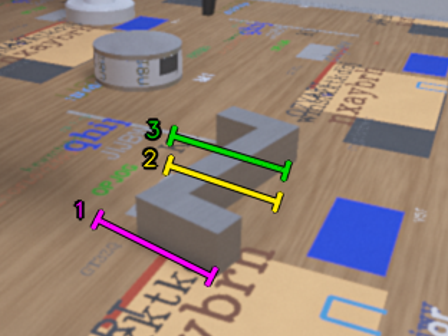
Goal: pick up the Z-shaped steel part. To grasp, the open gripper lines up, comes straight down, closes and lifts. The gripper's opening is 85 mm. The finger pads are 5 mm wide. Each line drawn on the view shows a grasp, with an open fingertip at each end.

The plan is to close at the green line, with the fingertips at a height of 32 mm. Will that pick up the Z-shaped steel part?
No
